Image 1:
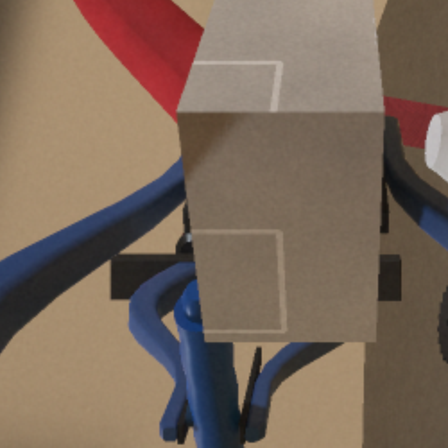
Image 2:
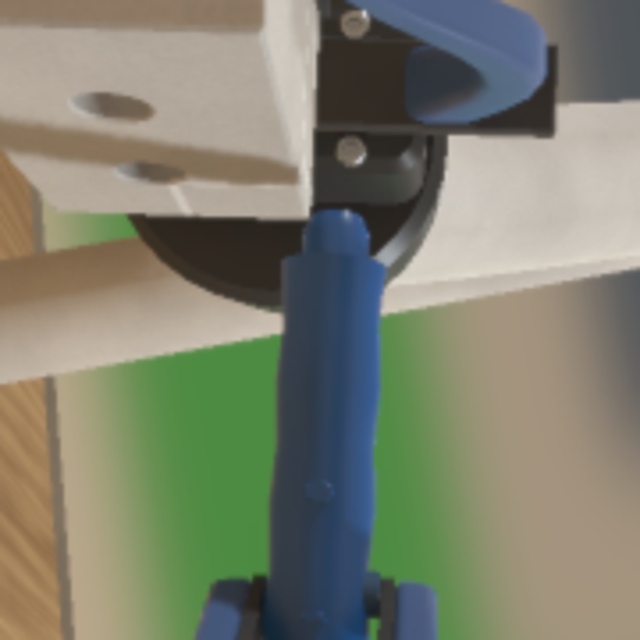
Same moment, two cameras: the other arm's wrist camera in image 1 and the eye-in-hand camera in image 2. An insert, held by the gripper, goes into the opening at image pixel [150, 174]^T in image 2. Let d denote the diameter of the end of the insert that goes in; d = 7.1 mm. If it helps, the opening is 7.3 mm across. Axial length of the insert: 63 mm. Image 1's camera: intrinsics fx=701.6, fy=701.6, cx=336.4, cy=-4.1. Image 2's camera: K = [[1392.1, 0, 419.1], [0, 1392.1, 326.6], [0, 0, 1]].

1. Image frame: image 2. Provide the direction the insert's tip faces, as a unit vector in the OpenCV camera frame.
[0.04, -0.98, 0.19]
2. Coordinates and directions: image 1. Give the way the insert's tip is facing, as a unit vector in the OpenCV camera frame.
[-0.01, -0.89, -0.45]
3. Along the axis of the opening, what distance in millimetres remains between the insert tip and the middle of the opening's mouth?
4 mm
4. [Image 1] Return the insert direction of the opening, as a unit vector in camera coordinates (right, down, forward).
[0.00, -0.89, -0.45]
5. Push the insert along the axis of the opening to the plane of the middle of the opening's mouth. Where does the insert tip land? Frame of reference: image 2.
(338, 184)
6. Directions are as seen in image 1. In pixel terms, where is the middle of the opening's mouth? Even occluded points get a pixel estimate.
(299, 269)
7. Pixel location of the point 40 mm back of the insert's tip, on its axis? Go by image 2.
(316, 595)
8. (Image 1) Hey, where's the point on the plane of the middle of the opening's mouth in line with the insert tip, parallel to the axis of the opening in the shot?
(197, 276)
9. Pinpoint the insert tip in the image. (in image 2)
(337, 217)
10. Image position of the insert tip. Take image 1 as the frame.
(198, 289)
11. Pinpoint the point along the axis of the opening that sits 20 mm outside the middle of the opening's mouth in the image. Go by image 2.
(137, 358)
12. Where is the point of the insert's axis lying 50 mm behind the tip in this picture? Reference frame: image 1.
(220, 443)
